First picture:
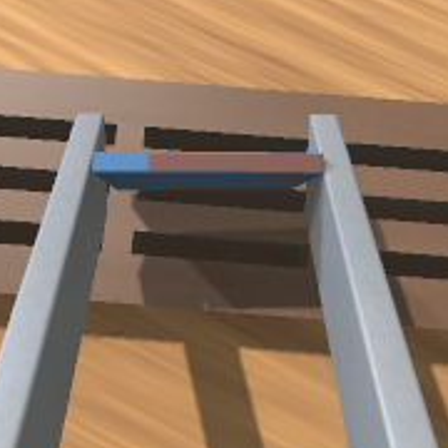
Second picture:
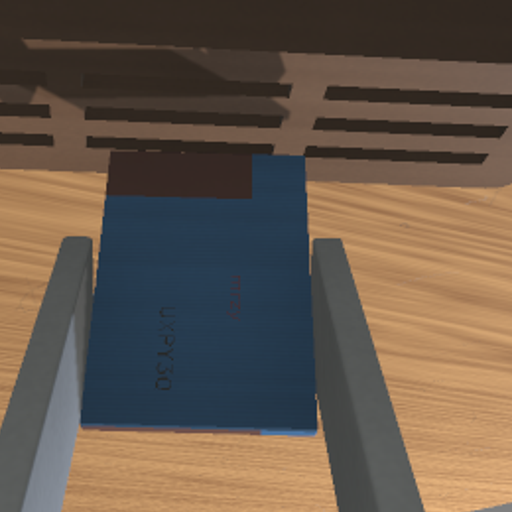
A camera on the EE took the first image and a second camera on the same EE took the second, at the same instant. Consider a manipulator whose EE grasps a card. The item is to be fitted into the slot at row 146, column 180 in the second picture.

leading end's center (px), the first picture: [202, 182]
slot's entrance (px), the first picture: [227, 143]
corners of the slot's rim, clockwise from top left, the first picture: [145, 126], [311, 139], [311, 161], [142, 148]
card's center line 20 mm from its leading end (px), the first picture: [206, 171]
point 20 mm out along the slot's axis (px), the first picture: [231, 121]
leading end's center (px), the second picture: [207, 156]
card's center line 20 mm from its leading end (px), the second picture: [202, 314]
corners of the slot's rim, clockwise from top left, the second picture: [85, 136], [275, 144], [272, 155], [86, 147]
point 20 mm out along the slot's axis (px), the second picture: [176, 293]
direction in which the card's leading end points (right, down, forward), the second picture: [0.02, -0.78, 0.62]
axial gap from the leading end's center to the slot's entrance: 4.8 mm
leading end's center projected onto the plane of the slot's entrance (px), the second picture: [207, 123]
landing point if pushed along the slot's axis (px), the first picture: [203, 185]

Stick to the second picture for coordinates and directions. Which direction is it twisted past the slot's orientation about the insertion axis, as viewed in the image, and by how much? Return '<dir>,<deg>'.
counterclockwise,4

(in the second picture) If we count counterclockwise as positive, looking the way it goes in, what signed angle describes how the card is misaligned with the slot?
4°

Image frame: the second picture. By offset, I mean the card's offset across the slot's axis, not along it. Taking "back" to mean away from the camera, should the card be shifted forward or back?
back

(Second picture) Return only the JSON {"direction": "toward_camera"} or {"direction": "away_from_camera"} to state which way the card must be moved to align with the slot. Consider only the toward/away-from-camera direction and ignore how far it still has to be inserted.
{"direction": "away_from_camera"}

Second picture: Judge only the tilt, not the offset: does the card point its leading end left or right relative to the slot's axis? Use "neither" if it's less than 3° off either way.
neither

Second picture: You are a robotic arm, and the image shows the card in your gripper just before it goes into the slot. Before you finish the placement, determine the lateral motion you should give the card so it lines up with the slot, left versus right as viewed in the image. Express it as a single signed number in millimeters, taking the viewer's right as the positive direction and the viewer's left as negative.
-3.5 mm

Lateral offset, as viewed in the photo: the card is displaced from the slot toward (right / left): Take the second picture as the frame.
Right

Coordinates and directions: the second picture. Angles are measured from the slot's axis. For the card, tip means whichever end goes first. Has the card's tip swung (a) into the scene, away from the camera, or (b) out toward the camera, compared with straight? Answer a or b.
a

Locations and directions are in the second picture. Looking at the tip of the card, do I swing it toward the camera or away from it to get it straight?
Toward
